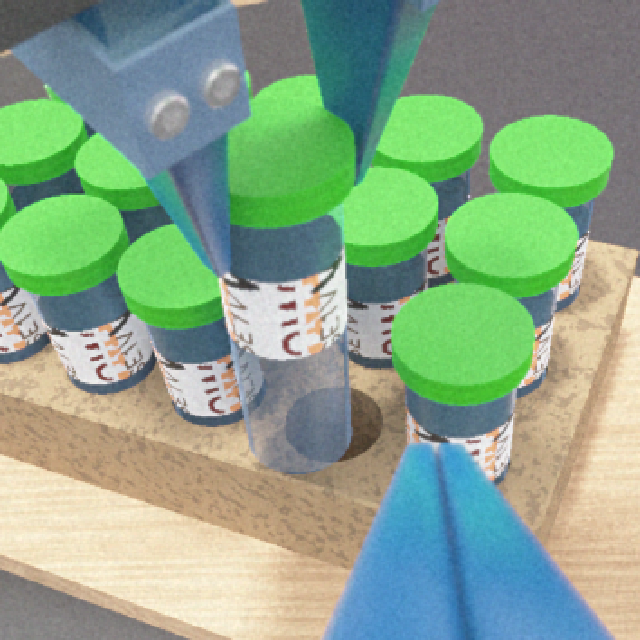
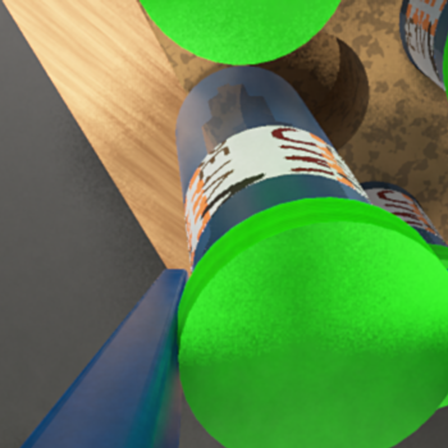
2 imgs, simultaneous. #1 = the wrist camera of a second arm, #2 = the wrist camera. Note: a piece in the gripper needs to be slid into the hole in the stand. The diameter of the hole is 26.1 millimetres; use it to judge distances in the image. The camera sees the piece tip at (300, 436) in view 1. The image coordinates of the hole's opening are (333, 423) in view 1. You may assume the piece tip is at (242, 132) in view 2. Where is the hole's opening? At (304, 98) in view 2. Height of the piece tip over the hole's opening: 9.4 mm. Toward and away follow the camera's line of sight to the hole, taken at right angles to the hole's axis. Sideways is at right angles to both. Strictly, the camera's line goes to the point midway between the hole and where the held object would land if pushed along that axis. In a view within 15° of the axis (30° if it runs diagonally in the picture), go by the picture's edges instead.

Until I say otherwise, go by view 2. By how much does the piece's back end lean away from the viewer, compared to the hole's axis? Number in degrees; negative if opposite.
2

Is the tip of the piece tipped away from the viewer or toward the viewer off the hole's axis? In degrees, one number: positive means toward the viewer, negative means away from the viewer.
2

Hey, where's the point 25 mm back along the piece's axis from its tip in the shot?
(258, 177)

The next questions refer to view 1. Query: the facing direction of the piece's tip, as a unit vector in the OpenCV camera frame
[0.01, 0.60, 0.80]

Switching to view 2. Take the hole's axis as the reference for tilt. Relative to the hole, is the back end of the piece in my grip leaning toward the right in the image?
Yes

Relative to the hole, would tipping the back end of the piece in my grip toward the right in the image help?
No

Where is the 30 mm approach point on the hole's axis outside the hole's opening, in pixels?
(328, 141)

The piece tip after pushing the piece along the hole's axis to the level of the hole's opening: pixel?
(239, 119)

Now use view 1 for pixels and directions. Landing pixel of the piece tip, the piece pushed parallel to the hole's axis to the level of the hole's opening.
(304, 459)

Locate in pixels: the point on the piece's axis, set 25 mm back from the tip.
(292, 364)

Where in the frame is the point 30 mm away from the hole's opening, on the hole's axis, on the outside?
(322, 341)

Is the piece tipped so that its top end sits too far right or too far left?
right

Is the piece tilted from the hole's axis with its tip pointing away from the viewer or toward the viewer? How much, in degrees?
1° toward

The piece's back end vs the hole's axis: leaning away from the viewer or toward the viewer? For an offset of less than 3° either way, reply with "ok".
ok
